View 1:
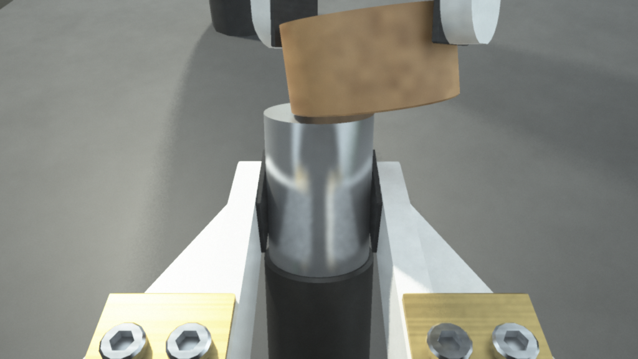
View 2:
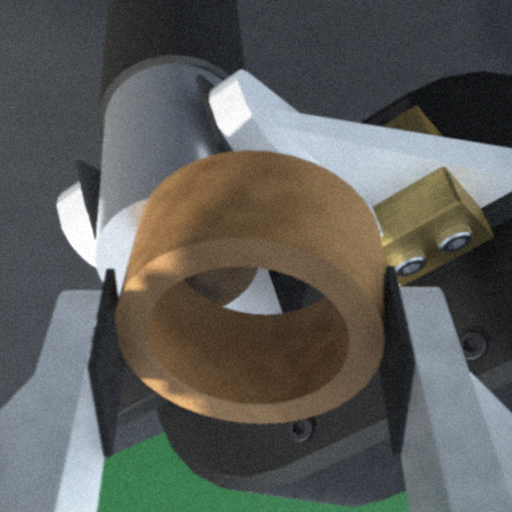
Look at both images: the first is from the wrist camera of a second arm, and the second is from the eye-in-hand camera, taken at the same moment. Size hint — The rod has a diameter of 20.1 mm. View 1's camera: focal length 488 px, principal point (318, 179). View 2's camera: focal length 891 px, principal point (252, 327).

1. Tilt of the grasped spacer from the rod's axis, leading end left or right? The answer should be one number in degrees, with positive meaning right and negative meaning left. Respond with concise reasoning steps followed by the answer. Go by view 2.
Leading end at (259, 250)
10 mm back along its center line: (251, 310)
If it were straight, that would be at (265, 310)
The difference has a component of 13.9 px left
At about 9.0 px/mm, that's 13.9 / 9.0 = 1.5 mm
Its tail end leans asin(1.5 / 10) = 9° that way, so its leading end points right
Answer: 9
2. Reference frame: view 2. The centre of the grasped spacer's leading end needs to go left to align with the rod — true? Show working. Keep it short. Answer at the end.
Leading end at (259, 250), rod at (178, 259)
Gap along the axis ≈ 2.3 mm
Pushed straight on, it lands at (257, 237)
Its miss has a component of 80.4 px right
Scale that way ≈ 8.25 px/mm
Offset = 80.4 / 8.25 = 9.7 mm
Answer: yes
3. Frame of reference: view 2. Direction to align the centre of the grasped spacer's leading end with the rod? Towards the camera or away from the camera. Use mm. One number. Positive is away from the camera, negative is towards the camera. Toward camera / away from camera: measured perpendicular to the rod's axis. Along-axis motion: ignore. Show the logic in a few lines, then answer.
View 2: leading end at (259, 250), rod at (178, 259)
View 1: leading end at (373, 102), rod at (318, 111)
Let g be the gap along the axis, d the offset away from view 2's camera, and s the offset to the right in view 2
s ≈ 9.8 mm
In view 2 it looks -0.9 mm out along the axis: 0.67 g + 0.74 d - 0.05 s = -0.9
In view 1 it looks 1.6 mm out along the axis: 0.98 g - 0.17 d - 0.12 s = 1.6
Solving: g = 2.4 mm, d = -2.7 mm
Answer: 2.7
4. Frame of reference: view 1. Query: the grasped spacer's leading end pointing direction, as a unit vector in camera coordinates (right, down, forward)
[0.13, 0.96, 0.25]
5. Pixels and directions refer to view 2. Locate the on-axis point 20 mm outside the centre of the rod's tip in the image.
(181, 385)
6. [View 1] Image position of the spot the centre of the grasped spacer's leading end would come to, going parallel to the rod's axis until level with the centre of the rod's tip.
(373, 115)
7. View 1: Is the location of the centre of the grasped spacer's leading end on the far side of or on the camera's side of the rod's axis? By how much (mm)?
camera's side, 2.8 mm
